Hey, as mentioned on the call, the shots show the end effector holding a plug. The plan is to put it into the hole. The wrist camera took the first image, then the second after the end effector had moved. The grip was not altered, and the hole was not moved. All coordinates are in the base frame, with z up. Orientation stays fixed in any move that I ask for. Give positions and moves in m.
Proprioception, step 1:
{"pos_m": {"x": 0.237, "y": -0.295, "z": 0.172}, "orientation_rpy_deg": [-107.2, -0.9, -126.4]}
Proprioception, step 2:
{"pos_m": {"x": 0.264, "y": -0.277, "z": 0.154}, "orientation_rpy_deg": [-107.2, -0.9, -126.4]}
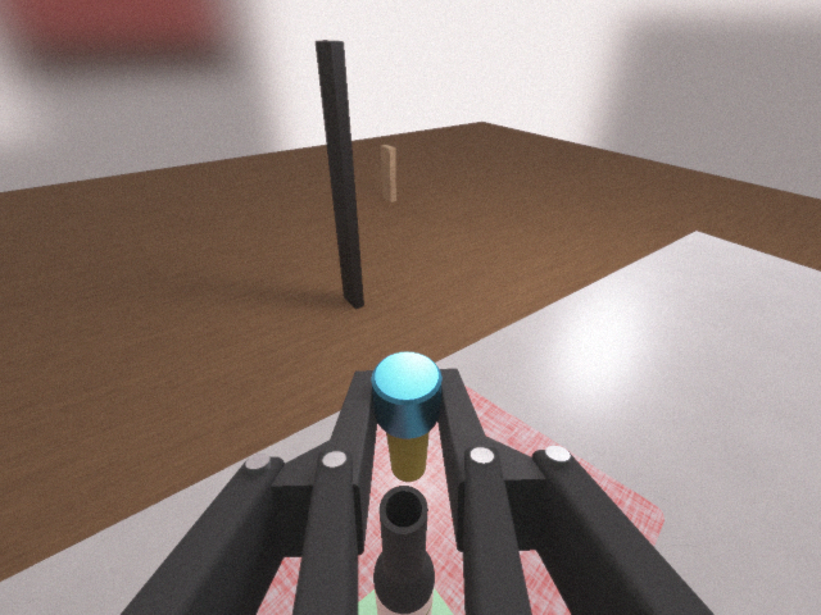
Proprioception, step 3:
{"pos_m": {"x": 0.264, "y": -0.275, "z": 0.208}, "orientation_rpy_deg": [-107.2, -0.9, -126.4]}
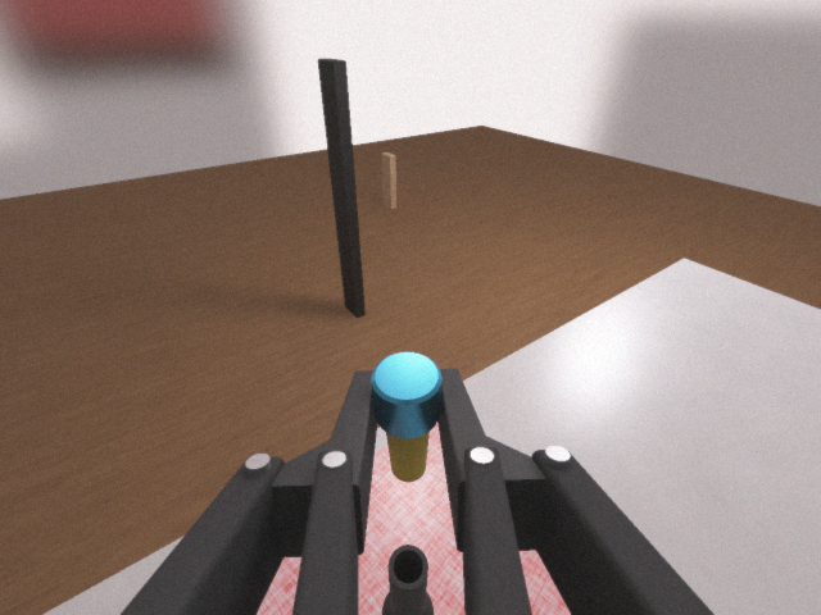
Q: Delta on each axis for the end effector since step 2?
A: {"x": 0.000, "y": 0.002, "z": 0.054}
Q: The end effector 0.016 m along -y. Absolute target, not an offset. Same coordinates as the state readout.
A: {"x": 0.264, "y": -0.291, "z": 0.208}
